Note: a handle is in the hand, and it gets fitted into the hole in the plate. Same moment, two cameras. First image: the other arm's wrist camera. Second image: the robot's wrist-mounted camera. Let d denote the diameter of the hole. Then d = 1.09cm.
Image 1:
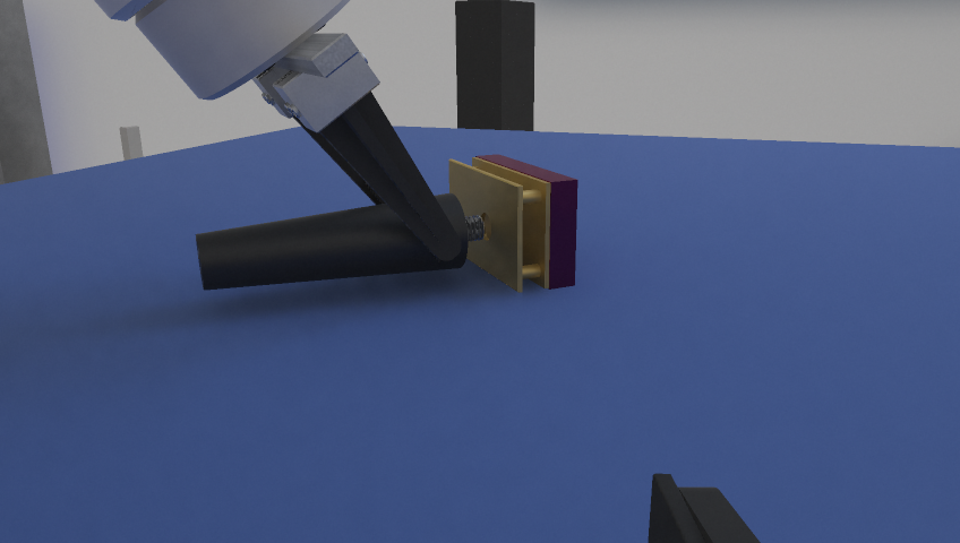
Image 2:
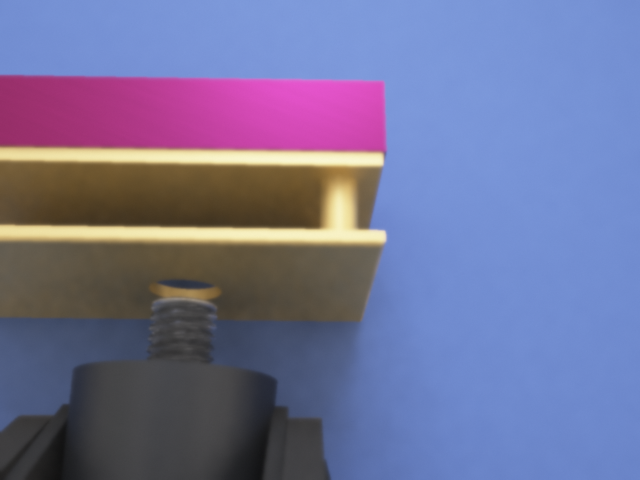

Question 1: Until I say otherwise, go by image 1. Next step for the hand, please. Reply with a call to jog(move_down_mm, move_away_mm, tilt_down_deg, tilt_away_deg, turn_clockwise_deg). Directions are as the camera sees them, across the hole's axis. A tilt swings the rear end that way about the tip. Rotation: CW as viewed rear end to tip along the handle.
jog(-0.1, 0.1, 0, -1, 0)
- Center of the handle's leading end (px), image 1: [480, 227]
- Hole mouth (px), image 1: [485, 226]
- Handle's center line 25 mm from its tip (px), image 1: [418, 235]
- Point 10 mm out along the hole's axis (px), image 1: [461, 229]
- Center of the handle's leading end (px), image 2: [185, 304]
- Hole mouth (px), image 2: [185, 290]
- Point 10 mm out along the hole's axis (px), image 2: [179, 356]
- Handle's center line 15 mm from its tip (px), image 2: [174, 407]
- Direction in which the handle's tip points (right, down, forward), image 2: [0.03, -0.93, 0.36]
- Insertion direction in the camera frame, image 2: [0.01, -0.93, 0.37]
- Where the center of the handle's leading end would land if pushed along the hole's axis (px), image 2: [186, 290]
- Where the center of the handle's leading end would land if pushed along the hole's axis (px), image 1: [485, 226]
